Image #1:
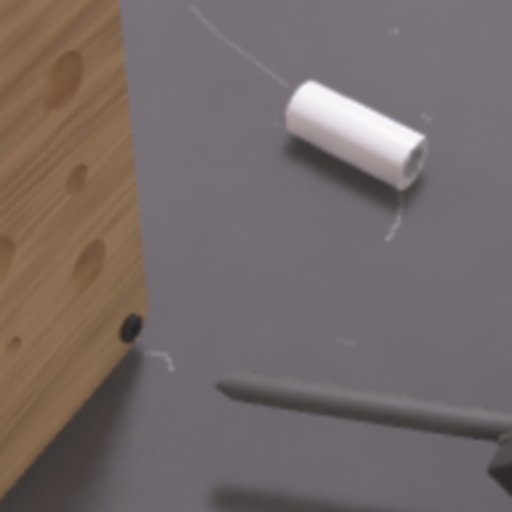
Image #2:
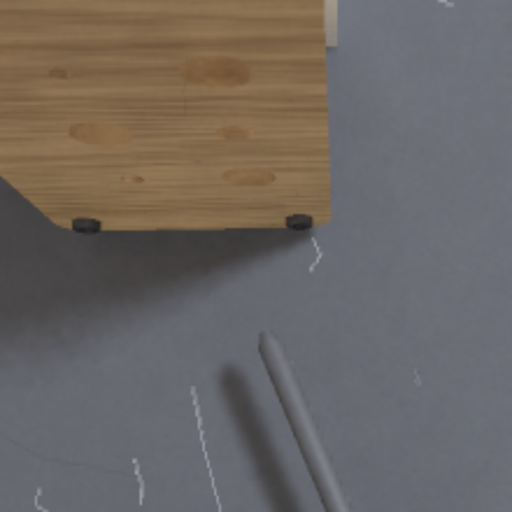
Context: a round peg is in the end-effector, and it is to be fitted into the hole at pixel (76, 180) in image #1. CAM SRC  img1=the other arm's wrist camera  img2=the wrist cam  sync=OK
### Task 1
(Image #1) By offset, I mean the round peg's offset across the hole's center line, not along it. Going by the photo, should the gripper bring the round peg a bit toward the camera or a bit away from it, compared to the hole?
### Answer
A bit toward the camera, 25.2 mm.

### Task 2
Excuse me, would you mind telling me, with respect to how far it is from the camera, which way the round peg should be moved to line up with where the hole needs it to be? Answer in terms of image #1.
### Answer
Nearer the camera

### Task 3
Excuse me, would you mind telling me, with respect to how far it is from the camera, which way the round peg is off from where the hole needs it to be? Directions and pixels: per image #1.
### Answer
Too far from the camera

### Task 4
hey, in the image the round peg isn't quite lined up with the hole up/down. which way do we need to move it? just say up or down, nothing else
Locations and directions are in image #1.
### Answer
up

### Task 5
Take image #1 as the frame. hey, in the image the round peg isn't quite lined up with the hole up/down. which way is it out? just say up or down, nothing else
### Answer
down

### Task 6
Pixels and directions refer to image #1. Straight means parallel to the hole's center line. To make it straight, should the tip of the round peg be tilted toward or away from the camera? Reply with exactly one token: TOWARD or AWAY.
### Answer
AWAY

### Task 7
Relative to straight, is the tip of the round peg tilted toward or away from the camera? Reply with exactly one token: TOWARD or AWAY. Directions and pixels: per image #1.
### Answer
TOWARD

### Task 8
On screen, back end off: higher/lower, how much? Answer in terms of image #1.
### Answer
Higher, 17°

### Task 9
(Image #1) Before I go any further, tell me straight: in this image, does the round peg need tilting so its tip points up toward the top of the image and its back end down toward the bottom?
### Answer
Yes
